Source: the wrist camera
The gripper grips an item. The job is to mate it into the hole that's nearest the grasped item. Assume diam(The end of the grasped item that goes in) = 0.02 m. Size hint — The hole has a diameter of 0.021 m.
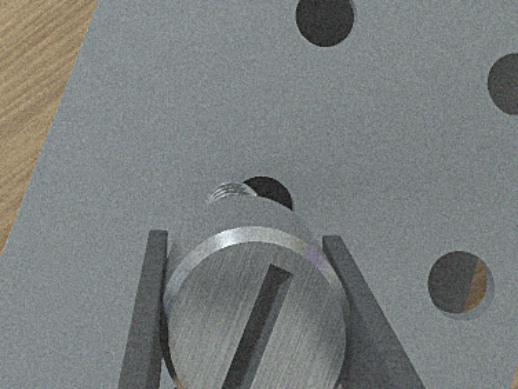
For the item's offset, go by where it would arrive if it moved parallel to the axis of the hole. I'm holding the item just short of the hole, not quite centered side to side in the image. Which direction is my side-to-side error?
Leftward.

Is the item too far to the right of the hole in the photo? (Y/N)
N
